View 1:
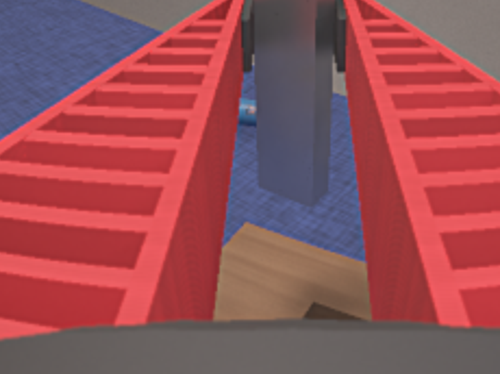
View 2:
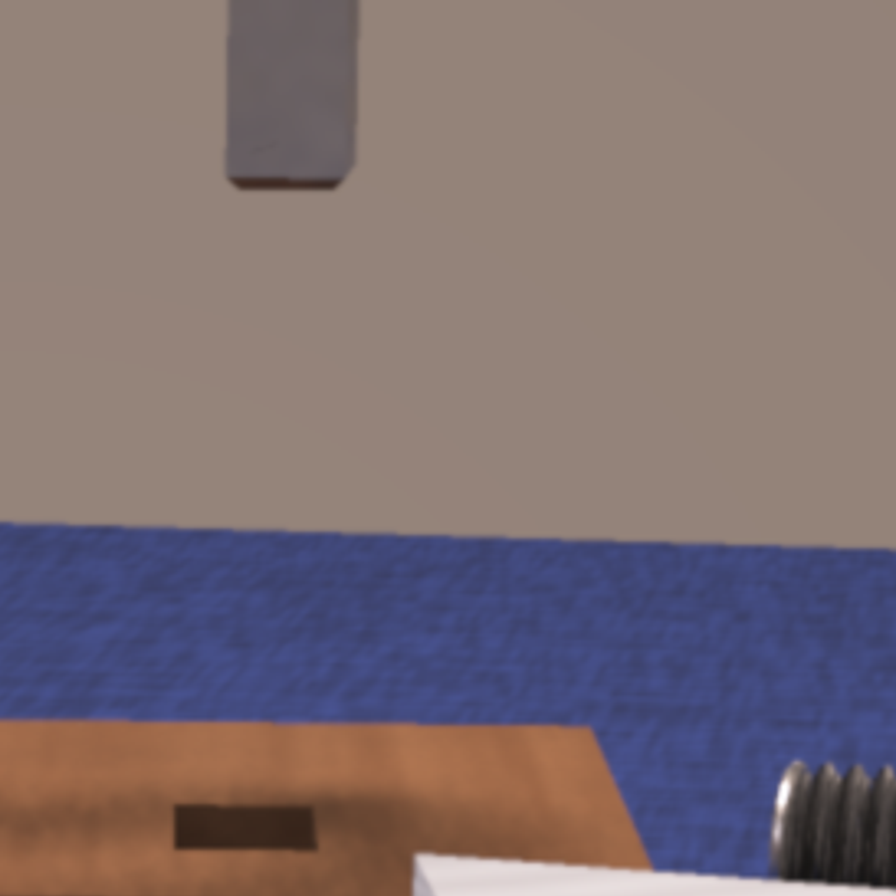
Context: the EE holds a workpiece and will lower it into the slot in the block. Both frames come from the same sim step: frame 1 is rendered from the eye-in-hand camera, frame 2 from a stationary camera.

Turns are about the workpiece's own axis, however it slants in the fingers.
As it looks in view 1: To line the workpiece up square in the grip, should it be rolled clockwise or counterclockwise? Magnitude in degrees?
counterclockwise, 31.7°
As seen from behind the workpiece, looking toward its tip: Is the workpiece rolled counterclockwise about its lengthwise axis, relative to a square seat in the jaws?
no
